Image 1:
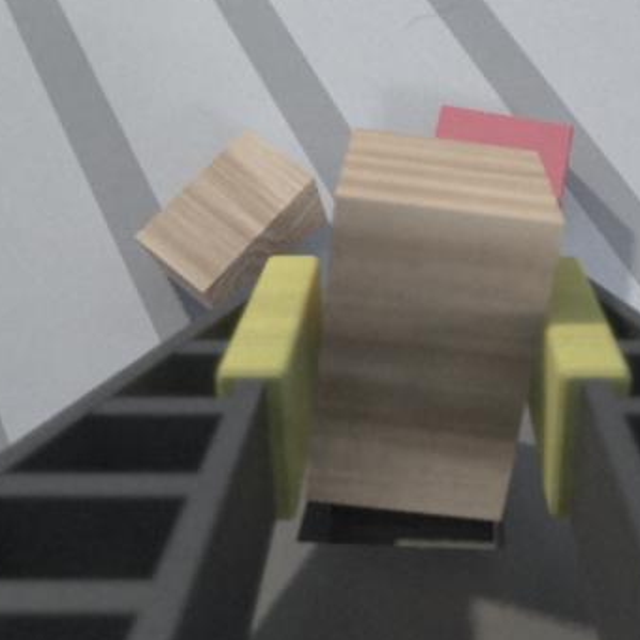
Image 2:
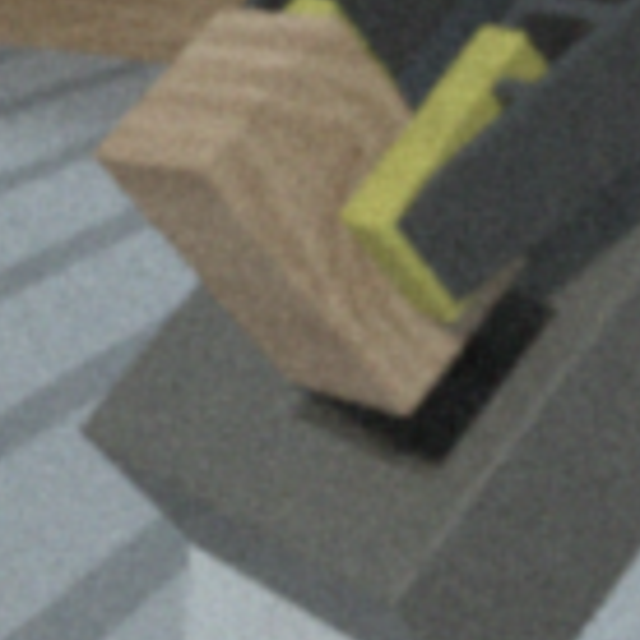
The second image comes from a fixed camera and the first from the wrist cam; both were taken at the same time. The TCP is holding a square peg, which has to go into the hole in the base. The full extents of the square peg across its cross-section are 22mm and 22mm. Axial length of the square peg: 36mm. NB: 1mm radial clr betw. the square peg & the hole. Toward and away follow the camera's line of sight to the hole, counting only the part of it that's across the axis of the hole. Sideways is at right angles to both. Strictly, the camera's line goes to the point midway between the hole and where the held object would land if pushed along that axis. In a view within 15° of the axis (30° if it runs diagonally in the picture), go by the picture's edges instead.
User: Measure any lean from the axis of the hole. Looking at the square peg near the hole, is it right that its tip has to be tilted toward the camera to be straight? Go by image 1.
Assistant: Yes

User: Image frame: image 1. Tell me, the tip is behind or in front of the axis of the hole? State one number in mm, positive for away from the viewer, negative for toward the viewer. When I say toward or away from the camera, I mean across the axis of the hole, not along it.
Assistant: -2

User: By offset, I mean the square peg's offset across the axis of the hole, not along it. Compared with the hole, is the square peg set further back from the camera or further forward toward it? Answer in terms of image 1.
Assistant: Further forward

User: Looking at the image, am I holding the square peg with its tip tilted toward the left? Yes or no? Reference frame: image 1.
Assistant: Yes

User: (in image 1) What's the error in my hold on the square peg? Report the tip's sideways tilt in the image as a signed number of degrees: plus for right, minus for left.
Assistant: -8°

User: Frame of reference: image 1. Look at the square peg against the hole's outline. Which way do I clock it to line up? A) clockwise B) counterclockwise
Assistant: A

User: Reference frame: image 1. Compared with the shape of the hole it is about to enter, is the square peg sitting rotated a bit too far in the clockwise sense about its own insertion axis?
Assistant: No
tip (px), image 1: (405, 447)
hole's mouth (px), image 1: (406, 479)
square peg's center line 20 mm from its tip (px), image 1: (427, 306)
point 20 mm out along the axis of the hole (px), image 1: (405, 339)
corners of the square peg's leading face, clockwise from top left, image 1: (326, 386), (487, 404), (500, 520), (304, 499)
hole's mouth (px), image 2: (422, 363)
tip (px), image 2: (404, 321)
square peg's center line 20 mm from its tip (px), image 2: (301, 197)
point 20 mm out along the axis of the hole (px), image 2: (331, 252)
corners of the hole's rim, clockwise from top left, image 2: (416, 255), (561, 308), (429, 482), (290, 415)
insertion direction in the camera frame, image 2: [0.53, 0.65, 0.55]
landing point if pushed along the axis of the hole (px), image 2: (430, 352)
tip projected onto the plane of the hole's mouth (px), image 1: (405, 486)

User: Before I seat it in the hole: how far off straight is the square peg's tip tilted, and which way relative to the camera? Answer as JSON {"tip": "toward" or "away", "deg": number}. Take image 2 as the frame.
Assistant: {"tip": "toward", "deg": 8}

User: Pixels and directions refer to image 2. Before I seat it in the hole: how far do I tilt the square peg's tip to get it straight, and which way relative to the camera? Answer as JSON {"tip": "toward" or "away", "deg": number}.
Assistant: {"tip": "away", "deg": 8}
